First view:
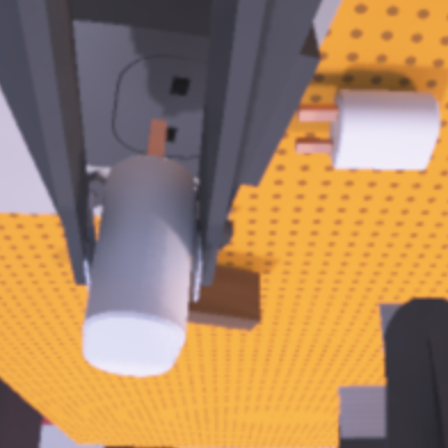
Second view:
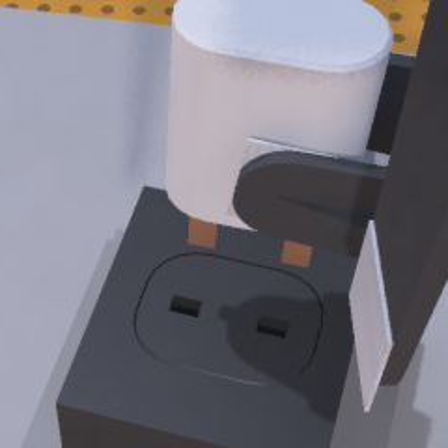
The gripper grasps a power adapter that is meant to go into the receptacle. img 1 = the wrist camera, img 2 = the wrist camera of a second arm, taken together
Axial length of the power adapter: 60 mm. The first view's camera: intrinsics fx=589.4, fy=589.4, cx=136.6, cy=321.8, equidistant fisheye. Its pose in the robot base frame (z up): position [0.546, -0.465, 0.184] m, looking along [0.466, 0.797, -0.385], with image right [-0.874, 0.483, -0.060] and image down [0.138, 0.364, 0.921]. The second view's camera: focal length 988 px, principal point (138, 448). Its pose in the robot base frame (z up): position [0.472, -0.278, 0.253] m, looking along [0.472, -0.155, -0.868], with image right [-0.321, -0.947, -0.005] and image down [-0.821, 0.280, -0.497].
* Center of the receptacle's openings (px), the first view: (173, 111)
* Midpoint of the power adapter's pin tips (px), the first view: (153, 151)
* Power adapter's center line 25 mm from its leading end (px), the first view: (145, 225)
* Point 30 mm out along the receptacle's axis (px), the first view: (171, 190)
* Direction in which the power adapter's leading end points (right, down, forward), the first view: [0.10, -0.92, 0.39]
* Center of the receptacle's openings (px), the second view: (228, 316)
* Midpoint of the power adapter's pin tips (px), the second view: (248, 250)
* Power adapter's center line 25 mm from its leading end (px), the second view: (261, 167)
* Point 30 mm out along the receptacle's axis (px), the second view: (239, 232)
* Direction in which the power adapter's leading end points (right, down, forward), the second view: [-0.01, 0.53, 0.85]
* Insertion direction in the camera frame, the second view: [0.00, 0.50, 0.87]
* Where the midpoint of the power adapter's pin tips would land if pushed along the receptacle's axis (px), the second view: (241, 300)
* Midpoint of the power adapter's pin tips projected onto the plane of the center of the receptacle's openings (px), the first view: (156, 104)
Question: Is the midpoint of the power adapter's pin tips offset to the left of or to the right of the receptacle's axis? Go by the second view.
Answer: Right
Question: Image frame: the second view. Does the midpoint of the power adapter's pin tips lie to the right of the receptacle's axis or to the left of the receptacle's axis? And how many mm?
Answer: 3 mm right
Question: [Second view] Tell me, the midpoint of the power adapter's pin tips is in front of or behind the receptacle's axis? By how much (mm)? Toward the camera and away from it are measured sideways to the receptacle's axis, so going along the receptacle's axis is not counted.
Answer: 5 mm behind
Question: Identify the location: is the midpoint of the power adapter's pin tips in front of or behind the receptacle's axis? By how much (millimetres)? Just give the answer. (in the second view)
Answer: 5 mm behind
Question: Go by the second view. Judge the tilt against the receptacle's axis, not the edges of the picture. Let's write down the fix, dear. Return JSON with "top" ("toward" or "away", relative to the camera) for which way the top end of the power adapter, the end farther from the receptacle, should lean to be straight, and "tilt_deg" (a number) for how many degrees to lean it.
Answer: {"top": "toward", "tilt_deg": 3}
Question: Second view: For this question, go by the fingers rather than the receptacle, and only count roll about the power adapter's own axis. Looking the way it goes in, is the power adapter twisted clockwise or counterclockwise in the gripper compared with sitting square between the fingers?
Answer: It's twisted clockwise in the gripper.
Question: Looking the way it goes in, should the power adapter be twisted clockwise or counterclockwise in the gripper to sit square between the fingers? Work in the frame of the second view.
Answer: It should be twisted counterclockwise in the gripper.
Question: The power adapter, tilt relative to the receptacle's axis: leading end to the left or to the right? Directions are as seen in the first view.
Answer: Right
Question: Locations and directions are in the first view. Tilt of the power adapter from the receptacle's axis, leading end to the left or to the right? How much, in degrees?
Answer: 3 degrees right
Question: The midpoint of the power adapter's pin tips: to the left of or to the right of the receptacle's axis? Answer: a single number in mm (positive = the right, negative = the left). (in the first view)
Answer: -5
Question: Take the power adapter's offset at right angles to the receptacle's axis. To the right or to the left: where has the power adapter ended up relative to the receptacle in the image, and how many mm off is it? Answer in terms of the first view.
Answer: To the left, 5 mm
